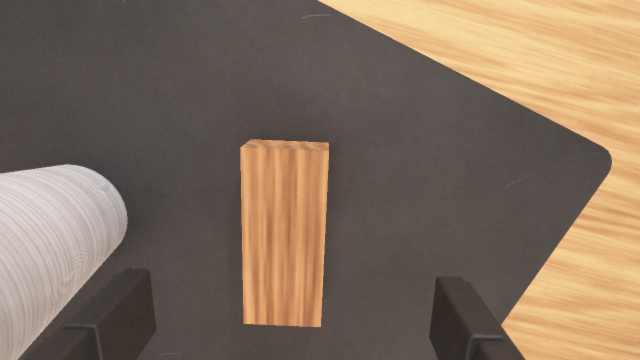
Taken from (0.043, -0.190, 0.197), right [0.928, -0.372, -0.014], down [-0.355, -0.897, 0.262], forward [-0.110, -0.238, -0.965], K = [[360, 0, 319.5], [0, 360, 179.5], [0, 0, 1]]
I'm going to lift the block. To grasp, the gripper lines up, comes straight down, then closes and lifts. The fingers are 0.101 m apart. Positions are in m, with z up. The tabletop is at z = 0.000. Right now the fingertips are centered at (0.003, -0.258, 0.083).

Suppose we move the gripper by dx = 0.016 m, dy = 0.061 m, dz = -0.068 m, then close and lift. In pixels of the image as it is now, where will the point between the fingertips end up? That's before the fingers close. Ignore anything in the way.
(285, 112)

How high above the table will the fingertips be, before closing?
0.015 m

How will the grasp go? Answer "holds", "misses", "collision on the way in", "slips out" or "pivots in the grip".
misses
